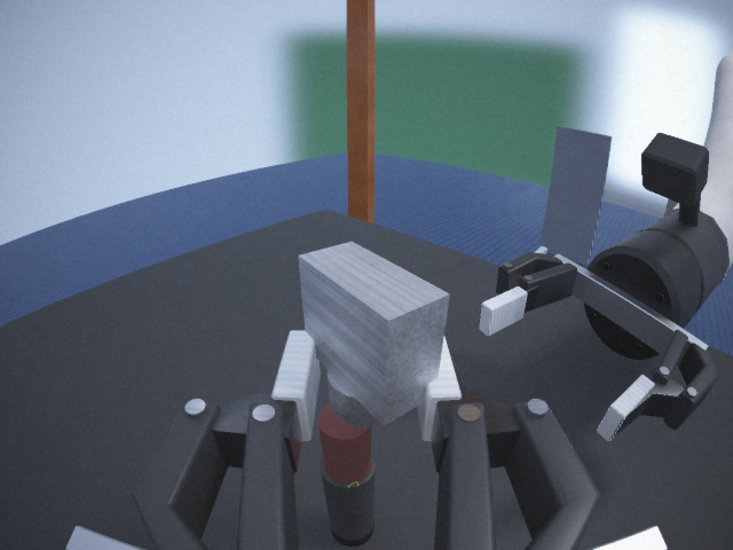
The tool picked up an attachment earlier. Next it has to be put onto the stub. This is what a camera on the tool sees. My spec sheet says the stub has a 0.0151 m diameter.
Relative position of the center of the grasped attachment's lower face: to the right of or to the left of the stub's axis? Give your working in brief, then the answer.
Bottom at (366, 400), stub at (344, 418)
Gap along the axis ≈ 7.7 mm
Pushed straight on, it lands at (366, 418)
Its miss has a component of 21.3 px to the right
Scale that way ≈ 3.59 px/mm
Offset = 21.3 / 3.59 = 5.9 mm
Answer: right

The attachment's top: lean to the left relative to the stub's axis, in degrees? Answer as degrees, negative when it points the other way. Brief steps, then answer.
Bottom at (366, 400)
30 mm back along its center line: (366, 304)
If it were straight, that would be at (365, 304)
The difference has a component of 0.4 px to the right
At about 4.57 px/mm, that's 0.4 / 4.57 = 0.1 mm
Its top leans asin(0.1 / 30) = 0° that way
Answer: 0

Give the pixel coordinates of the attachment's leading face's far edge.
(364, 375)

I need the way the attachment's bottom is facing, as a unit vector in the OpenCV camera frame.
[0.00, 0.89, 0.45]

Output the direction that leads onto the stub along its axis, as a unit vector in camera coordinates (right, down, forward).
[0.00, 0.89, 0.45]
